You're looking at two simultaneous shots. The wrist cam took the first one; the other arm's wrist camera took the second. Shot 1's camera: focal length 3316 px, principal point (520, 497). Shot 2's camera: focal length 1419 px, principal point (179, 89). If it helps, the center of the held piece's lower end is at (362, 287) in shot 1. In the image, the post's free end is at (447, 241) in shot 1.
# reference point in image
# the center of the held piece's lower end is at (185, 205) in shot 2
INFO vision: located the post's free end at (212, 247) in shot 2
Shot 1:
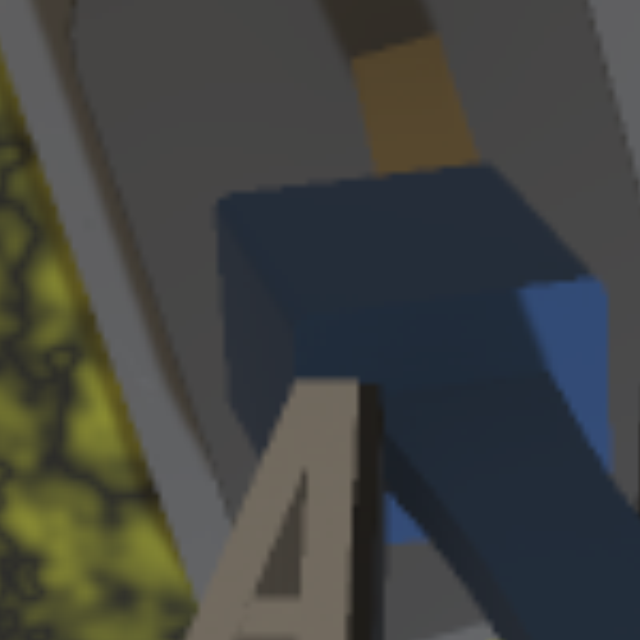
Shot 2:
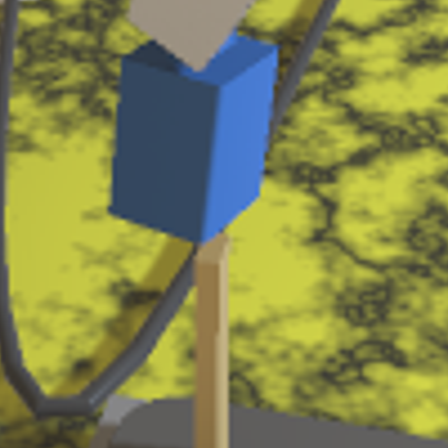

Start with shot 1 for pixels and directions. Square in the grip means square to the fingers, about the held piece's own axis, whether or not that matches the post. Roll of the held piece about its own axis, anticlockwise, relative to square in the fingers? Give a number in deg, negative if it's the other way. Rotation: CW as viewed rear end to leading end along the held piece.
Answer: 1.9
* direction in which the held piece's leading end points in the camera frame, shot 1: [-0.28, -0.39, 0.88]
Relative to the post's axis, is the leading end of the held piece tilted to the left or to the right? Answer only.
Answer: left
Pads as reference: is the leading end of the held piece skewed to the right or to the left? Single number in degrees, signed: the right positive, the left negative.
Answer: -16.2
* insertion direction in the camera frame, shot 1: [-0.10, -0.38, 0.92]
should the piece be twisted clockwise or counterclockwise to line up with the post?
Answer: counterclockwise
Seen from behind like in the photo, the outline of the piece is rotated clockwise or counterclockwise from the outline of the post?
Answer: clockwise
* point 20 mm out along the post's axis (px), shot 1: (480, 359)
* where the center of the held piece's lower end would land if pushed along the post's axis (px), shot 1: (352, 233)
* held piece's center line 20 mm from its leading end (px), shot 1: (458, 420)
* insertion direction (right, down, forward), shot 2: [0.01, 0.86, 0.51]
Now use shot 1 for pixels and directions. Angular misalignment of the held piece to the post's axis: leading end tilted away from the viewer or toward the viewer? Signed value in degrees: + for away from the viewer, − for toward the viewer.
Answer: -3.2
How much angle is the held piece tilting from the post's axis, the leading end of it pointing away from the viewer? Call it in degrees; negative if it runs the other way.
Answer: -3.2
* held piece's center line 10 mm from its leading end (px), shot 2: (193, 128)
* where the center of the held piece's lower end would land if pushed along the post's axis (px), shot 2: (185, 269)
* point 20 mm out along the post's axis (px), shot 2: (212, 110)
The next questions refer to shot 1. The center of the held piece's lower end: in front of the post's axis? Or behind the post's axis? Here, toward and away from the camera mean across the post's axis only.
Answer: in front
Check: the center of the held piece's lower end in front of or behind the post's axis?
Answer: in front
